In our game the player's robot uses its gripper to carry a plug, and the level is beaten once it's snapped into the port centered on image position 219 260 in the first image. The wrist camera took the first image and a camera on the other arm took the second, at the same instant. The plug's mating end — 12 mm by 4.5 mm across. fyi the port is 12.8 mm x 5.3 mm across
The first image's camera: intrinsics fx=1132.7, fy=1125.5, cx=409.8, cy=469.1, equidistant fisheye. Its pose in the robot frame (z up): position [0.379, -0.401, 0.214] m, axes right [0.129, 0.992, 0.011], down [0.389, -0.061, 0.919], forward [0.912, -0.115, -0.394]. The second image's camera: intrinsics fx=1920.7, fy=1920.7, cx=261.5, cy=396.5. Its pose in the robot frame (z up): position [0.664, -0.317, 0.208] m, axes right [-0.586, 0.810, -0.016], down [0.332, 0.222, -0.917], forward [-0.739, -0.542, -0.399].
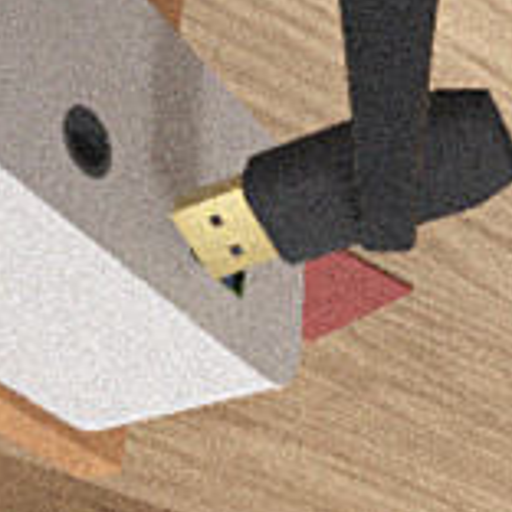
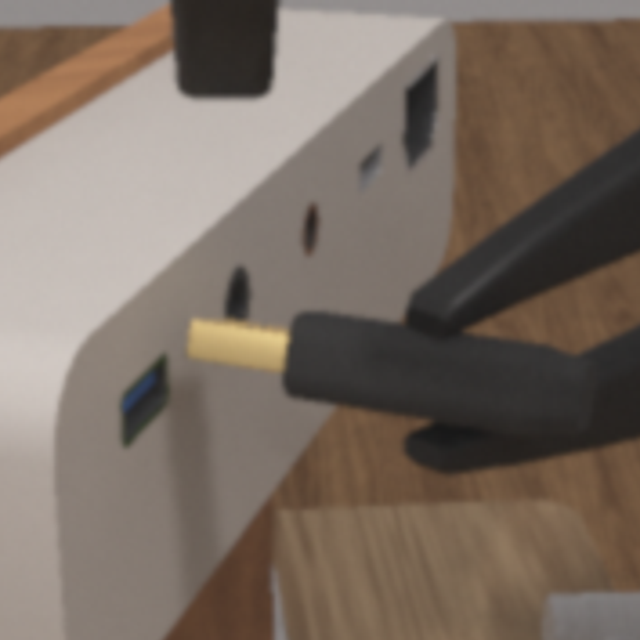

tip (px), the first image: [195, 238]
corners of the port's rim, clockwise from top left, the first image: [196, 223], [243, 266], [241, 295], [193, 253]
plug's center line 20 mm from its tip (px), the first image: [323, 192]
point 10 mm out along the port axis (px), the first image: [277, 242]
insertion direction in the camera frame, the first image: [-0.91, 0.17, 0.38]
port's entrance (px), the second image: [145, 399]
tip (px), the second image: [204, 337]
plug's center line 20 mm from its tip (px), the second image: [369, 363]
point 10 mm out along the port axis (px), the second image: [228, 409]
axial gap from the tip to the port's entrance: 3 mm
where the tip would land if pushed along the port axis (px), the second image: [177, 335]
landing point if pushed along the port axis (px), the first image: [175, 245]
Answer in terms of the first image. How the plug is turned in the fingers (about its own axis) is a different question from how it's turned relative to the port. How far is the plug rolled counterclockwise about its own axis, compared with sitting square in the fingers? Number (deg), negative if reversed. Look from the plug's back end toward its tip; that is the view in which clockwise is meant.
-21
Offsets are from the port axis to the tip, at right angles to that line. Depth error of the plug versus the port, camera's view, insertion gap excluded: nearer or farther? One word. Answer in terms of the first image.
nearer
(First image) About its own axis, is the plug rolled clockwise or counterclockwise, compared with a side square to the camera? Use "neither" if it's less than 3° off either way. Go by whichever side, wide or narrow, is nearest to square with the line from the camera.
counterclockwise
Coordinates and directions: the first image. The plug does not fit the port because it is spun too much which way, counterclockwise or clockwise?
clockwise
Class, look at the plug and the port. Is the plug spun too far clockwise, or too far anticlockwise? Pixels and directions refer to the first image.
clockwise
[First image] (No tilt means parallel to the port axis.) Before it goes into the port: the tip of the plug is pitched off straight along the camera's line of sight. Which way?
Toward the lens
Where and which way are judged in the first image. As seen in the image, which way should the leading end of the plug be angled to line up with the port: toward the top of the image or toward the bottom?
top
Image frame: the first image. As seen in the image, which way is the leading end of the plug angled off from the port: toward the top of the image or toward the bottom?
bottom
